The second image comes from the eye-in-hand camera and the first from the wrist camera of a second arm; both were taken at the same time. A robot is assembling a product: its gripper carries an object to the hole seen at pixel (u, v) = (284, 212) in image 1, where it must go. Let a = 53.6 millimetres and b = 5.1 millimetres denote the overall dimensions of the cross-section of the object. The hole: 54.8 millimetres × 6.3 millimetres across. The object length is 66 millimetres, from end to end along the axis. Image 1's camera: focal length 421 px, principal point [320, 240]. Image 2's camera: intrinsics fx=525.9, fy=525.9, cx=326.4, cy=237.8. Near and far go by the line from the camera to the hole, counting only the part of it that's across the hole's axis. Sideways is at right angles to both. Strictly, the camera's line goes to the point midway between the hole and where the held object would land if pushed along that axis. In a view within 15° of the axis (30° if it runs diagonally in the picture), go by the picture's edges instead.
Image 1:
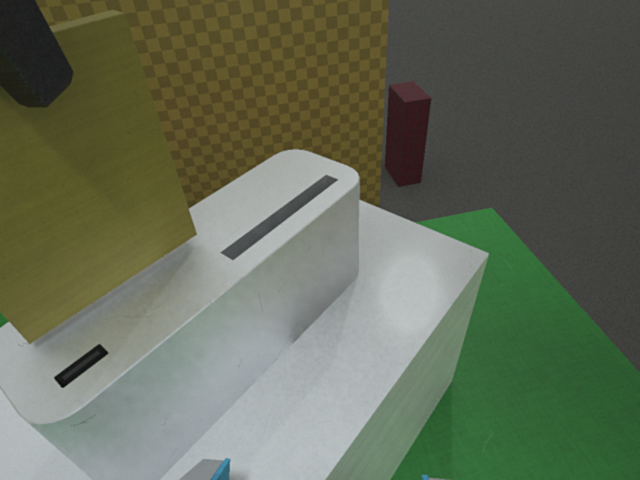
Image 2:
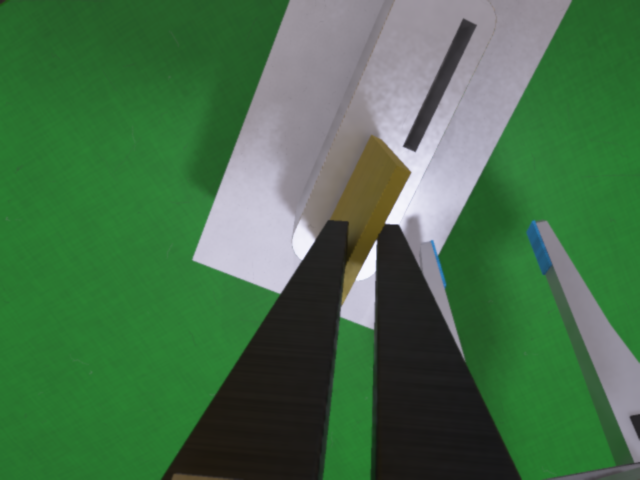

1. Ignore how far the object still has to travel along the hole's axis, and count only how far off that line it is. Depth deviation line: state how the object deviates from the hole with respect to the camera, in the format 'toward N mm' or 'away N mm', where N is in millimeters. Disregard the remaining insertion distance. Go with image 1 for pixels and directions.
toward 12.2 mm
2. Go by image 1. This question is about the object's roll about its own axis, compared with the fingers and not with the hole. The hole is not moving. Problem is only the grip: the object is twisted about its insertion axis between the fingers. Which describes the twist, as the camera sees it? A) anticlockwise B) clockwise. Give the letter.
B
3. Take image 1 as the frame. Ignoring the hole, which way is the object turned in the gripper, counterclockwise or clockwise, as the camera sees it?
It's turned clockwise in the gripper.
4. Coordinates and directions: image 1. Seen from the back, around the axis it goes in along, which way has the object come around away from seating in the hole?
Clockwise
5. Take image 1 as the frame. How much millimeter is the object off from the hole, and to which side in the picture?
55.6 mm to the left
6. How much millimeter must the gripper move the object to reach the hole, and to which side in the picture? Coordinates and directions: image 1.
55.6 mm to the right
